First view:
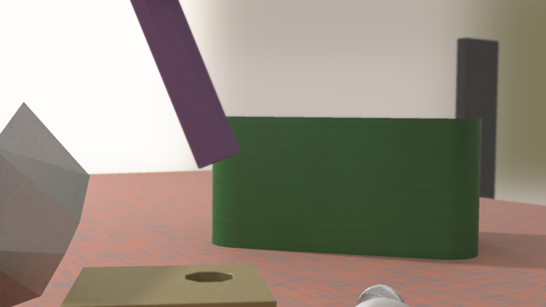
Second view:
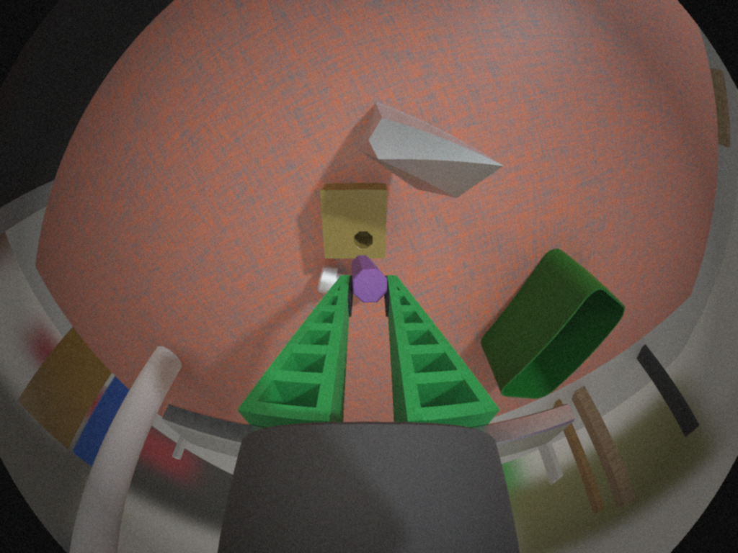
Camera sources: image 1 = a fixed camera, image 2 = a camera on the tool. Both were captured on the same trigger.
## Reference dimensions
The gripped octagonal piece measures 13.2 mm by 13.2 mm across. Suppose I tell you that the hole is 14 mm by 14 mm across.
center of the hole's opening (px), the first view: [209, 276]
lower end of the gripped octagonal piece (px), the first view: [219, 161]
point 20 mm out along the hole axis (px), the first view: [210, 209]
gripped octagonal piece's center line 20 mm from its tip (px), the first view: [193, 98]
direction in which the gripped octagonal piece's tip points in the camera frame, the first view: [0.37, 0.93, 0.03]
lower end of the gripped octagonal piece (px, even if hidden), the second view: [362, 265]
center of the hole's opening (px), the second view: [363, 240]
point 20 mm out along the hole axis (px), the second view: [362, 251]
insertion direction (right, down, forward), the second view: [0.00, -0.51, 0.86]
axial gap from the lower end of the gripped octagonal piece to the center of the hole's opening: 35 mm
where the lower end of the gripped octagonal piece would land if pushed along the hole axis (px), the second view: [363, 243]
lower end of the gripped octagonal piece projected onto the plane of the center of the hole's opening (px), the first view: [218, 276]
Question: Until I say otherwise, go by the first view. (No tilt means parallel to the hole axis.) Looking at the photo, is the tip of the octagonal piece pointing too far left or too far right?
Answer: It's pointing too far right.
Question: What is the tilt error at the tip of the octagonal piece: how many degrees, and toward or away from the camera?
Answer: 3° toward the camera
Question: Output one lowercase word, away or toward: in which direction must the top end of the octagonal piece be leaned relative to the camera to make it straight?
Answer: toward
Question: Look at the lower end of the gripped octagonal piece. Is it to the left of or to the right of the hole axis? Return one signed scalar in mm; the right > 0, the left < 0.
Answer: 3
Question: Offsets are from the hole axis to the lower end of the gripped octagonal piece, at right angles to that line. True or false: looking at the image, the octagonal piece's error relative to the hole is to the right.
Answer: True
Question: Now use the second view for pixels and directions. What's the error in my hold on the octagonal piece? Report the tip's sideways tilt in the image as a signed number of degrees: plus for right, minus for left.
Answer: -3°
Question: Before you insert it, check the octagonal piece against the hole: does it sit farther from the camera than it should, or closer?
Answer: Farther
